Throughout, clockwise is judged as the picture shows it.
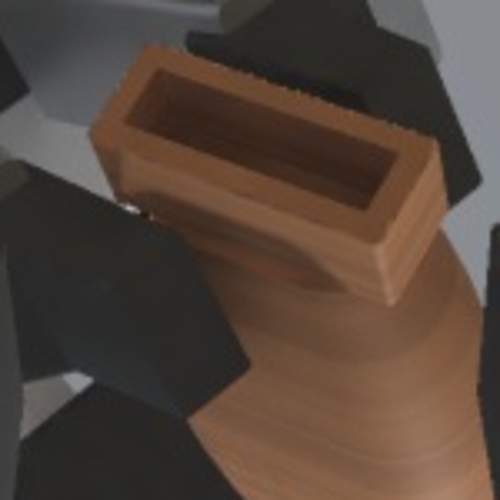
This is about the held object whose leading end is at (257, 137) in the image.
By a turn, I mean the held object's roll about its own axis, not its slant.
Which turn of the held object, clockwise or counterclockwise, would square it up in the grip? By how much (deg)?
Clockwise, 19.3°

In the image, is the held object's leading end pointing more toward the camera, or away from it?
Toward
